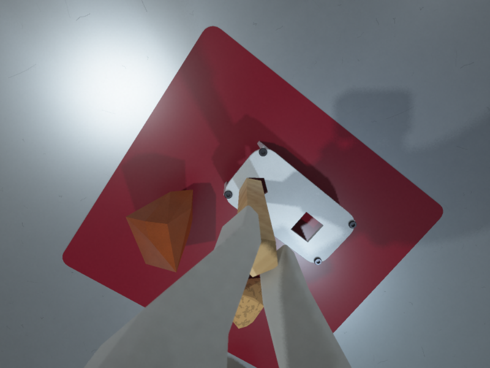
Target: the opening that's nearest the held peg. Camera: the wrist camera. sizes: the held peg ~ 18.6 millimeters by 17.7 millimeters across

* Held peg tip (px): (251,189)
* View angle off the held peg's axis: 15°
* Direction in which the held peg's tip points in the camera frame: [0.00, -0.24, 0.97]
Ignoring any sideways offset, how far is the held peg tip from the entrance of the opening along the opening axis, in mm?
Unclear from this far: roughly 0 to 5 mm. A closer look would help.
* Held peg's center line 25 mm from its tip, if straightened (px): (254,199)
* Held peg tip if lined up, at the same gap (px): (256,188)
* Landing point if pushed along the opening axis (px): (251,188)
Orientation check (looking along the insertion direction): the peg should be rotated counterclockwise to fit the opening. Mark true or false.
True
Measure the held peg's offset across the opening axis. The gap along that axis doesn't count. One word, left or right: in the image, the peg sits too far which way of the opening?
left
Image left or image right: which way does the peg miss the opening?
Image left
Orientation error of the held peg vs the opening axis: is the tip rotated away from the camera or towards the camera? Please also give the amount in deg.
3° away
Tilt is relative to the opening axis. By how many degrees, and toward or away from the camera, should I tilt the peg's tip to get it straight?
3 degrees, toward the camera.
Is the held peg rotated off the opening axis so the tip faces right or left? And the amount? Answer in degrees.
2° right
